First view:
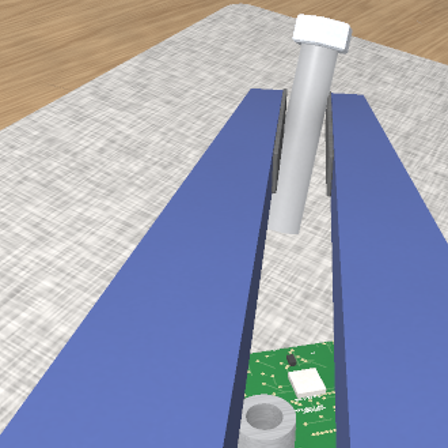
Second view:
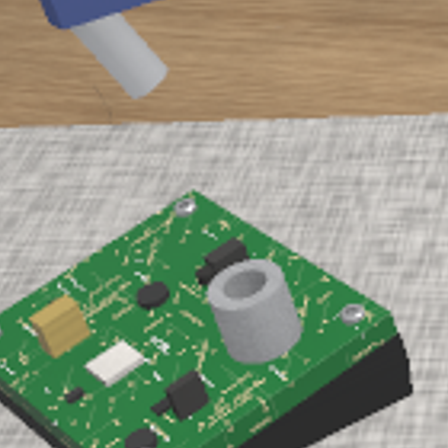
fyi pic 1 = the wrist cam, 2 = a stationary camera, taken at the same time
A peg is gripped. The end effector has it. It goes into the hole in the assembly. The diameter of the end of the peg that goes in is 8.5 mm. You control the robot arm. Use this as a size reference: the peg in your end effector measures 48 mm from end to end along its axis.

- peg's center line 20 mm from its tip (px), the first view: (299, 141)
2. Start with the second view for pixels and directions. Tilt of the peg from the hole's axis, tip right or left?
right
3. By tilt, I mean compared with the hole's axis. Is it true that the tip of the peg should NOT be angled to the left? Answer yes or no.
no
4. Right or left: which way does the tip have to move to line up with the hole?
right
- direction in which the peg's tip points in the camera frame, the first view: [-0.21, 0.98, -0.02]
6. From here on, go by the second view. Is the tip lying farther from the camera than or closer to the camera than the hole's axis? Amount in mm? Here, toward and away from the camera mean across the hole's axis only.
1.4 mm farther
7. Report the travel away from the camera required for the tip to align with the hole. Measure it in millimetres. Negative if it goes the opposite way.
-1.4
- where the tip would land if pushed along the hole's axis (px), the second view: (226, 286)
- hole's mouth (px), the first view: (264, 416)
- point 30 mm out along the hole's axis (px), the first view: (269, 308)
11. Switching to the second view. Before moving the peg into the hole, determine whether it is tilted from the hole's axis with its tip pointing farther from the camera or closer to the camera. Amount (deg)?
9 degrees closer
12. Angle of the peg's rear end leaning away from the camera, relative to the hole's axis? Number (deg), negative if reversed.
9
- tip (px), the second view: (149, 82)
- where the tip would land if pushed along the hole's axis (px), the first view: (271, 406)
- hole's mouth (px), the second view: (244, 284)
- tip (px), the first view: (280, 229)
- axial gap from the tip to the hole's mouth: 48.3 mm
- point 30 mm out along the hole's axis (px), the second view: (198, 159)
